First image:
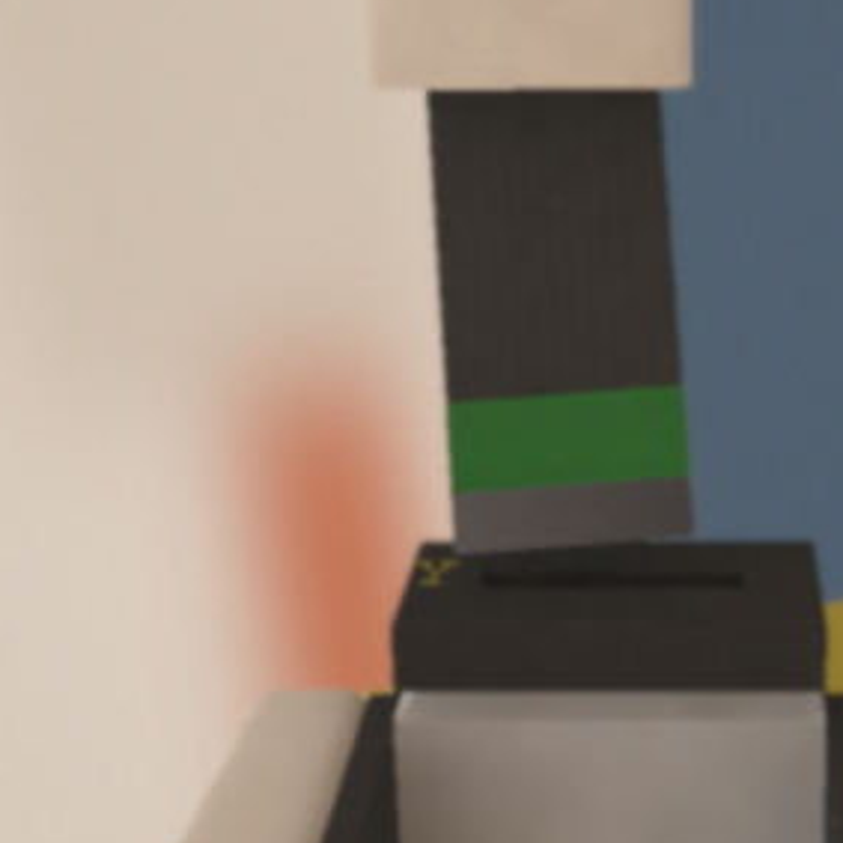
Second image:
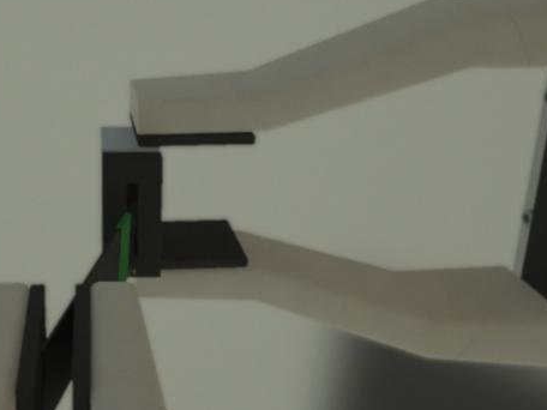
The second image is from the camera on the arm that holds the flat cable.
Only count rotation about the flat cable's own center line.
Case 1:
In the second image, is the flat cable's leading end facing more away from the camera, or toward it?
away
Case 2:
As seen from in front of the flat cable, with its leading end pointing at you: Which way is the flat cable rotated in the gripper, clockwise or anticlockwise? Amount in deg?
2° anticlockwise
